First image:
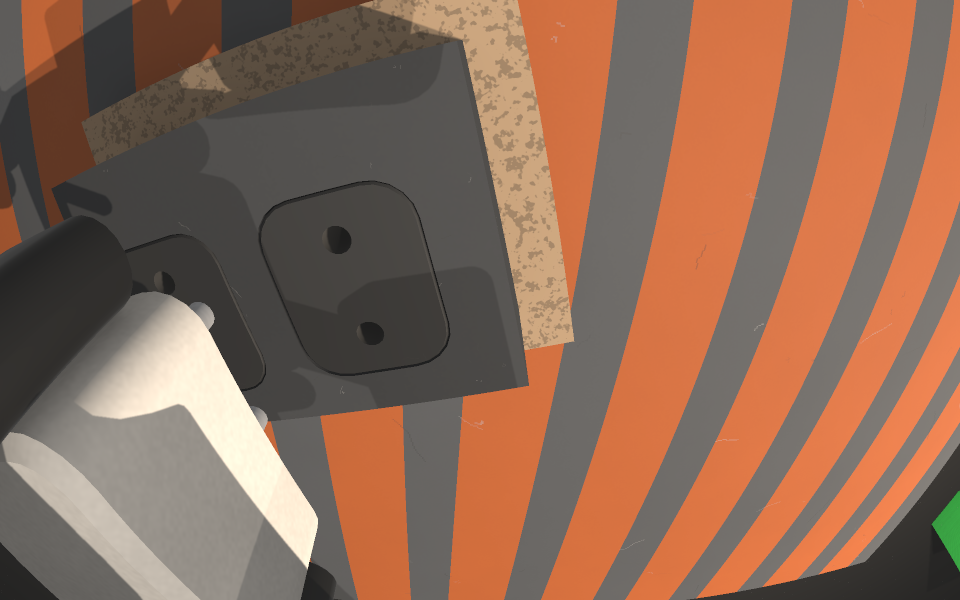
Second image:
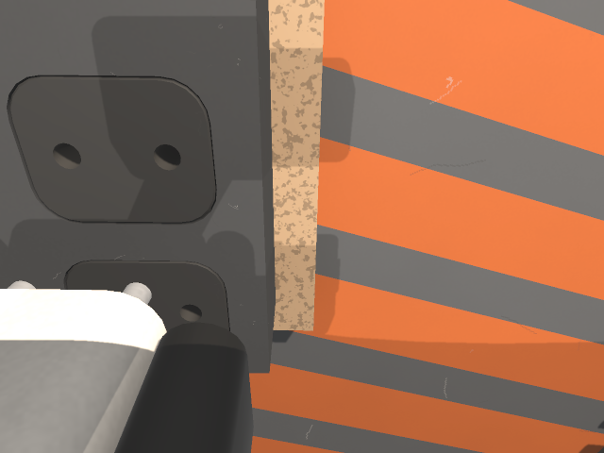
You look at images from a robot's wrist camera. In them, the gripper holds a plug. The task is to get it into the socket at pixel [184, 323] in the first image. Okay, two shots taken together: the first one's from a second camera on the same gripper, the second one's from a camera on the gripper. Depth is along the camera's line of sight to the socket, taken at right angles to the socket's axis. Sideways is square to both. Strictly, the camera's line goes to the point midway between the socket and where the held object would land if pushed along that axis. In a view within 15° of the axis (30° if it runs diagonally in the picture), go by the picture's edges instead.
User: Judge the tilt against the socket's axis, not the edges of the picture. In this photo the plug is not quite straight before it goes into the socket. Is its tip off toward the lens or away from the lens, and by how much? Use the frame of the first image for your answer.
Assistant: Away from the lens, 2°
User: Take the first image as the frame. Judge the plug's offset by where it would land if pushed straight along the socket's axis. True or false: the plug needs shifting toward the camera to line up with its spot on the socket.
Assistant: False
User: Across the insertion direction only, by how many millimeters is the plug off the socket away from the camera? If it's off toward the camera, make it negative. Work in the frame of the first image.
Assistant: -20 mm
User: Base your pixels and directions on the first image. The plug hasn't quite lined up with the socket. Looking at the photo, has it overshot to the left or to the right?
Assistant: It has overshot to the right.
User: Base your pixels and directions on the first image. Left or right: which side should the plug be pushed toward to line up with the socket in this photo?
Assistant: left
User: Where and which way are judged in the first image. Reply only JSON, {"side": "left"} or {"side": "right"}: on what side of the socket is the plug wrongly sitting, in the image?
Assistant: {"side": "right"}
